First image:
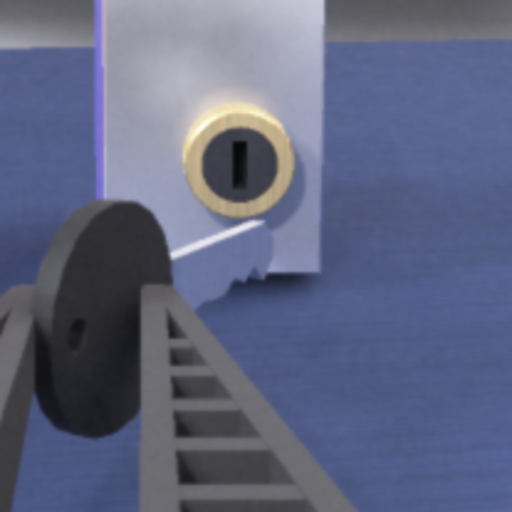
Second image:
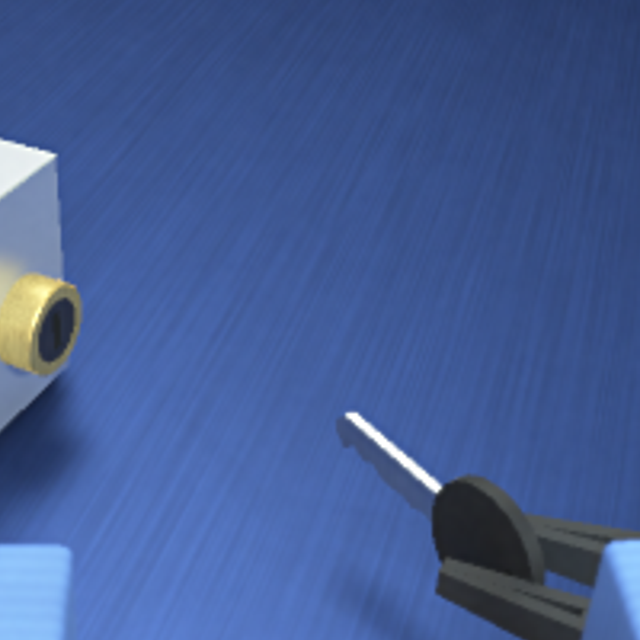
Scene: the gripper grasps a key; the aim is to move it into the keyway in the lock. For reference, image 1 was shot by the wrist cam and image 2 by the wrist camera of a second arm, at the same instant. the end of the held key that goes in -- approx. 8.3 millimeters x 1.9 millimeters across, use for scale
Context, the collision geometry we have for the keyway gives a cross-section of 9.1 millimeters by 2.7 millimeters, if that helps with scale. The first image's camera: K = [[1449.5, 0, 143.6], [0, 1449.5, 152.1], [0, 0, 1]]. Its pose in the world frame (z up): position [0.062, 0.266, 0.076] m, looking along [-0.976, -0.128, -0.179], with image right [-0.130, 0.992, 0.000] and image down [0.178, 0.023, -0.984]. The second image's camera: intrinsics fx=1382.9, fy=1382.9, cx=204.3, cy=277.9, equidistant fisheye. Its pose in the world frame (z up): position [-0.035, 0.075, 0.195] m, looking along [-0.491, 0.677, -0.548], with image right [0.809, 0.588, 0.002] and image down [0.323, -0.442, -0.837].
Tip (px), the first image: (267, 246)
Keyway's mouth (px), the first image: (239, 164)
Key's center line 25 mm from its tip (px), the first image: (182, 283)
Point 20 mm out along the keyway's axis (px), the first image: (247, 186)
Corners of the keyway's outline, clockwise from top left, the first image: (232, 140), (247, 140), (246, 189), (232, 189)
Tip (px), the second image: (339, 422)
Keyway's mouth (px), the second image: (56, 330)
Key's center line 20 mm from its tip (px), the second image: (403, 478)
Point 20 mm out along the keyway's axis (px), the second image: (138, 357)
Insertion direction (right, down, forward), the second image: [-0.88, -0.26, 0.40]
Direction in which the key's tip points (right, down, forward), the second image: [-0.52, -0.45, 0.73]
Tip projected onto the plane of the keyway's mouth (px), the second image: (55, 328)
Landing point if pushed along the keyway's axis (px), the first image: (237, 160)

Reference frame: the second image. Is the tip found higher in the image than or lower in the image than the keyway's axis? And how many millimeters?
Higher, 0.4 mm

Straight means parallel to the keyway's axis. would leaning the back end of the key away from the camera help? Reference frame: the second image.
yes

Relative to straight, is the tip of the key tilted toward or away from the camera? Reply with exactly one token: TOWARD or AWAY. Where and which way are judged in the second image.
AWAY

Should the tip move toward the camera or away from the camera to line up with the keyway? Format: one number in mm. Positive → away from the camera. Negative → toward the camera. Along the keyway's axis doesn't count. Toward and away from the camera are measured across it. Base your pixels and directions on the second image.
0.9

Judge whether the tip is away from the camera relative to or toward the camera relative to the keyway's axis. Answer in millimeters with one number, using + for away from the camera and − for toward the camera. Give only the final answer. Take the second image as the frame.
-0.9

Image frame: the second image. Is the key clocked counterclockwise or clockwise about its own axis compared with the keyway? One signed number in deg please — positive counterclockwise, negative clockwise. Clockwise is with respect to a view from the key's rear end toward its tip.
0

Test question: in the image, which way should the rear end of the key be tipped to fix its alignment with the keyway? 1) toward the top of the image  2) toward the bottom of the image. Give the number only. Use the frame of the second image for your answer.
1

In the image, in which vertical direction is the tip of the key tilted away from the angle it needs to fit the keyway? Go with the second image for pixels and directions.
Up

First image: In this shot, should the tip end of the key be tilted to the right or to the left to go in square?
It should be tilted to the left.

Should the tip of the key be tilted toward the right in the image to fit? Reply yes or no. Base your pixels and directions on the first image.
no
